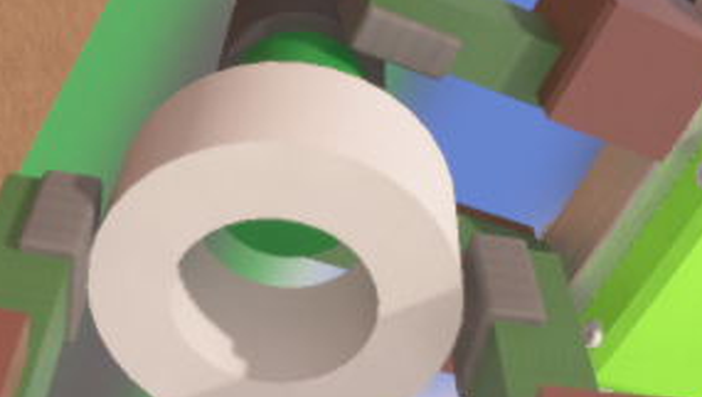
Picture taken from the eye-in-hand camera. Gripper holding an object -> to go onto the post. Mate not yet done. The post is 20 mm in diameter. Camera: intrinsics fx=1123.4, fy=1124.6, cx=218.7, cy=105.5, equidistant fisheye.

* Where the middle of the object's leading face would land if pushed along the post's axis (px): (287, 202)
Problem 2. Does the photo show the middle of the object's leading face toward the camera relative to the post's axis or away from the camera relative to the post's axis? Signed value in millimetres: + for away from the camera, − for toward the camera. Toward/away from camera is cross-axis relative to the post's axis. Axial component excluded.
1.4
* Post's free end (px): (288, 192)
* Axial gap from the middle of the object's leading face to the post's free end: 2.5 mm
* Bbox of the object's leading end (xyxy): [120, 61, 453, 341]
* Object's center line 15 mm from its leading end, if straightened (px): (276, 285)
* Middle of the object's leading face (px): (285, 212)
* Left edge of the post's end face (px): (209, 183)
